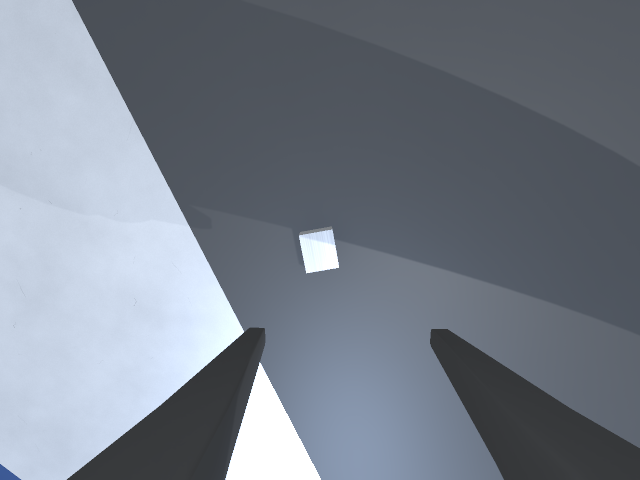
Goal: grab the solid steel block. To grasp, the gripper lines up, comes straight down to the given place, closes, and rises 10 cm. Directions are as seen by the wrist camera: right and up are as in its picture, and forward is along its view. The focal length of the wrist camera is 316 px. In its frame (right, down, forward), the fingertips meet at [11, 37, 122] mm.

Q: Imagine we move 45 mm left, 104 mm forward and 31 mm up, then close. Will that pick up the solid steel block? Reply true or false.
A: false
